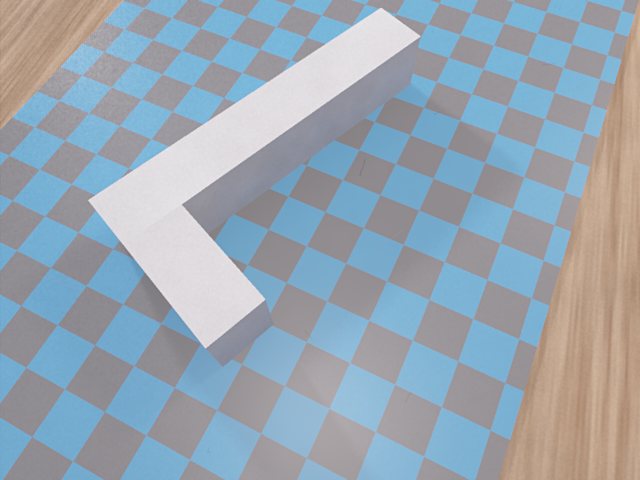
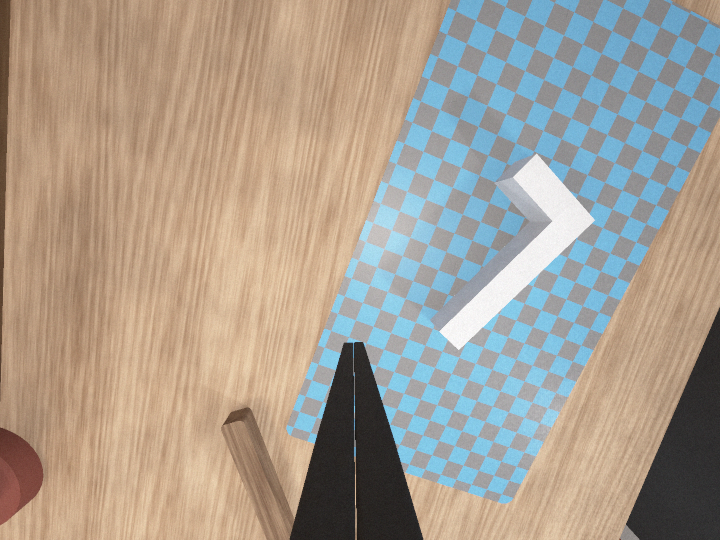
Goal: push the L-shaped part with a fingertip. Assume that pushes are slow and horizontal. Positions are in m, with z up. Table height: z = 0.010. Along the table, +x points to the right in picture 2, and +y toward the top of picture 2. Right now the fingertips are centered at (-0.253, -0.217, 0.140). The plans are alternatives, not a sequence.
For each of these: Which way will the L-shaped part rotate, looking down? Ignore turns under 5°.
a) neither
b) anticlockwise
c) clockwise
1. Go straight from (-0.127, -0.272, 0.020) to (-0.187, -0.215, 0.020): c
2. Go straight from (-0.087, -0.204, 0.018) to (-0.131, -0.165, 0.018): b
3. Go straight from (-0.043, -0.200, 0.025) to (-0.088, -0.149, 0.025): b
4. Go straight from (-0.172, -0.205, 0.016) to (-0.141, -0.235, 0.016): b
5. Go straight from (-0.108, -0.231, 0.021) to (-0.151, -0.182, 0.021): c
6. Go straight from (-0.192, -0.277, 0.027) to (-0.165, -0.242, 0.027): a
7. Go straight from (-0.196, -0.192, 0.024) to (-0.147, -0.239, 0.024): b
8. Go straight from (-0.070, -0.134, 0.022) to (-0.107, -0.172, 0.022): a
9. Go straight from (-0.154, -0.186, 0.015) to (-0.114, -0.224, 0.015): b
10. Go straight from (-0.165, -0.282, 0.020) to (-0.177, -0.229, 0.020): c
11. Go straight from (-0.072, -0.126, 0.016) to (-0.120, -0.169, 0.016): b
